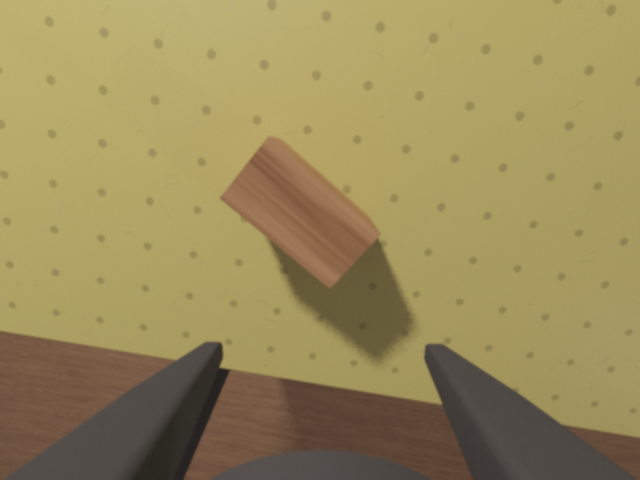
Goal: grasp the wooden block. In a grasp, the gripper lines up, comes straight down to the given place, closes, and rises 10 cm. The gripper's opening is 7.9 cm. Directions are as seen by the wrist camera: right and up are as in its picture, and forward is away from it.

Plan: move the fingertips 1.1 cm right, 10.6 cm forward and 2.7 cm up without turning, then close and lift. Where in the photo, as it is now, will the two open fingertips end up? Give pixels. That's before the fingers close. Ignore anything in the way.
(281, 263) and (393, 263)

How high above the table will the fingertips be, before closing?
1.4 cm

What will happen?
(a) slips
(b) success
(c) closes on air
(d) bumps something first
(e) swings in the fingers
a
